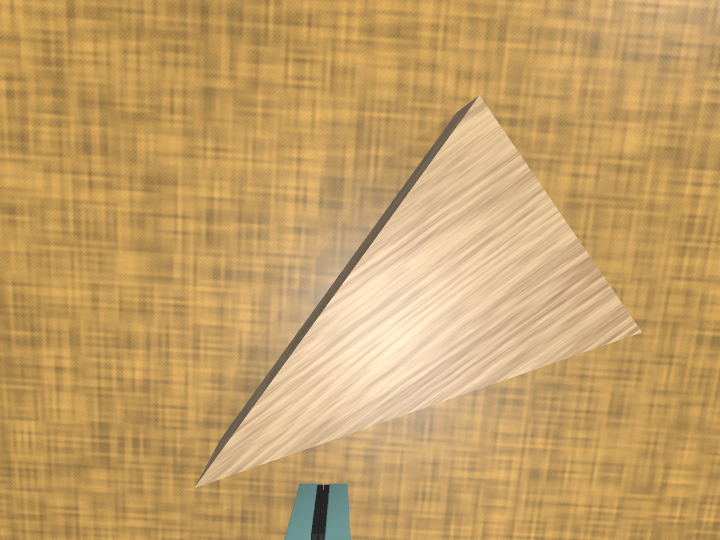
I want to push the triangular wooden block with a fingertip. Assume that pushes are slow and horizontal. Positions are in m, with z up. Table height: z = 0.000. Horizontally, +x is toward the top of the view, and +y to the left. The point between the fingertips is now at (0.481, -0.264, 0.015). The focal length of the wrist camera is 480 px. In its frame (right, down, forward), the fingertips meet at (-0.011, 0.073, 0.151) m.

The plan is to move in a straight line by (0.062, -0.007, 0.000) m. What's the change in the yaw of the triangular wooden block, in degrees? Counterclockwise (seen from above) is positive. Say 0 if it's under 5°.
-33
